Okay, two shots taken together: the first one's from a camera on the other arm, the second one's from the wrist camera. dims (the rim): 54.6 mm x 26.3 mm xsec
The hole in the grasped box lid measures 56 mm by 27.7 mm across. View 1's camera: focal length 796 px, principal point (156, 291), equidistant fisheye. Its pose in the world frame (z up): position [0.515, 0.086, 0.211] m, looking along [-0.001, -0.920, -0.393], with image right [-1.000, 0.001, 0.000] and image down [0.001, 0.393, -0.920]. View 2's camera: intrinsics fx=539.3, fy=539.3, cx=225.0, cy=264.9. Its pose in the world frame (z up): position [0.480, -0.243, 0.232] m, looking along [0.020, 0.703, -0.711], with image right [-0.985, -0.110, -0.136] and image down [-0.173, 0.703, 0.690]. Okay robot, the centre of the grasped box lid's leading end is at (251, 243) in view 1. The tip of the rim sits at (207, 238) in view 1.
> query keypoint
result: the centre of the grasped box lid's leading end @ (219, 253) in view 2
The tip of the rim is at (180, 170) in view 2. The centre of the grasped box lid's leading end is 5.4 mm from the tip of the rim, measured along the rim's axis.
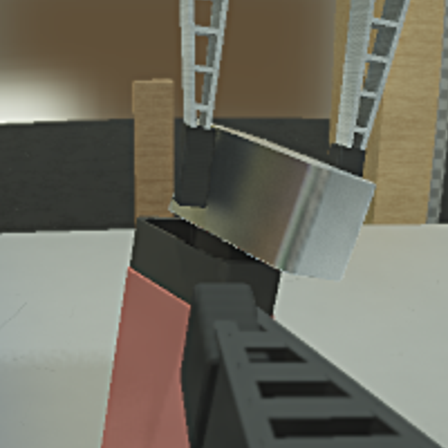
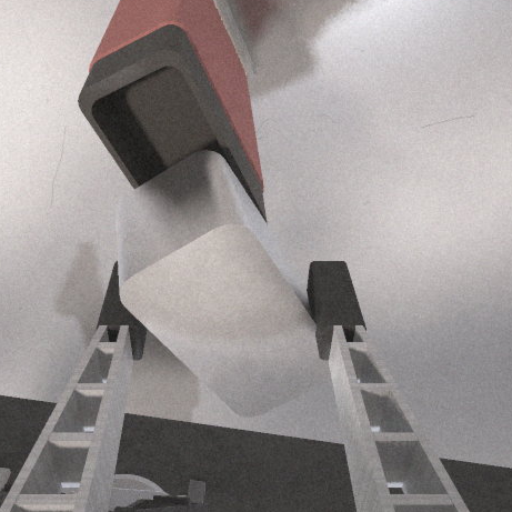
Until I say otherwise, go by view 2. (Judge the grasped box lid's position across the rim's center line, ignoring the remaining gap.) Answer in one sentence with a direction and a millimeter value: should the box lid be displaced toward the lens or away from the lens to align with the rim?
It should be displaced 21.8 mm toward the lens.

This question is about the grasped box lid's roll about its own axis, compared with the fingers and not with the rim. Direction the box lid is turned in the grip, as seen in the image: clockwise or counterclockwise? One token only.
counterclockwise

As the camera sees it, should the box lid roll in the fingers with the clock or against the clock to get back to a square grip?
with the clock

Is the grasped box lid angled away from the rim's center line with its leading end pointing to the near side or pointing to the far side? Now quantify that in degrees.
1° to the far side

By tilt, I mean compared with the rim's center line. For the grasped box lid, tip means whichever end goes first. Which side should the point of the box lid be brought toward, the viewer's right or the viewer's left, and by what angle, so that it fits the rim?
The viewer's right, 9°

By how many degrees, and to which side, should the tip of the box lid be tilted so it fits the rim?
9° to the right

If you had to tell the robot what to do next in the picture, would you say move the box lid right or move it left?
I'd say move it left.

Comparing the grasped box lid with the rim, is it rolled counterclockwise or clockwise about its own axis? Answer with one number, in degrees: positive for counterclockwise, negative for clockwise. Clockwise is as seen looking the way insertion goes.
+4

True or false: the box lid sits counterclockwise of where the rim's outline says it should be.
True.
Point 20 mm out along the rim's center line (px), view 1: (217, 179)
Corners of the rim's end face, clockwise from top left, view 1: (132, 216), (193, 217), (289, 262), (224, 263)
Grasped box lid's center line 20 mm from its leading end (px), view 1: (272, 182)
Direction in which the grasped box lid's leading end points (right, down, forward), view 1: [-0.30, 0.92, 0.26]
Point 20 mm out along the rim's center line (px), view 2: (177, 216)
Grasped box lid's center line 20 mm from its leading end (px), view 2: (234, 304)
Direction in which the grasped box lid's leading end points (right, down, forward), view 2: [-0.18, -0.62, 0.77]
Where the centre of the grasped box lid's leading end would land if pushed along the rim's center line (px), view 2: (219, 241)
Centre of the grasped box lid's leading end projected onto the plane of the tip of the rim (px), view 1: (248, 259)

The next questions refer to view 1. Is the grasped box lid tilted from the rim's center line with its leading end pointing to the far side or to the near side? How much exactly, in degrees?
3° to the near side

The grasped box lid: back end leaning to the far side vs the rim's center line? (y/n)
Yes
